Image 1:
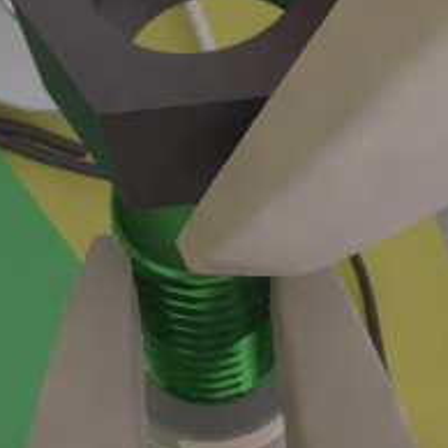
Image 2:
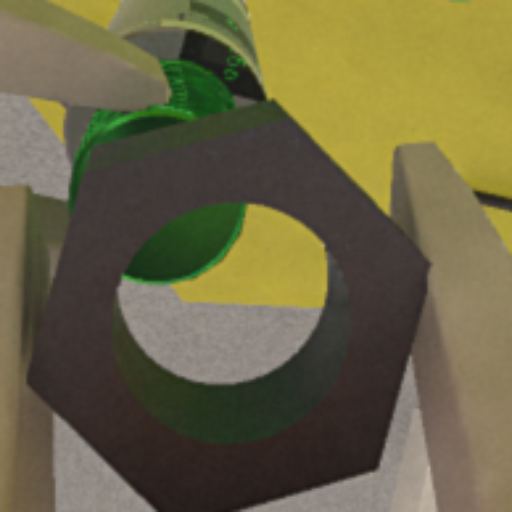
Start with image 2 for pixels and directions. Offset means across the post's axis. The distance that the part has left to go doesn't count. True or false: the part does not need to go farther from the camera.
True

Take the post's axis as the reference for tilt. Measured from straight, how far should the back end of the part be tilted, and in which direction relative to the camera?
4°, away from the camera

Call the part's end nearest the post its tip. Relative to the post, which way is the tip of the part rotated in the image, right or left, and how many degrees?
Left, 2 degrees

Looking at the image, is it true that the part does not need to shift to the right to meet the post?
Yes
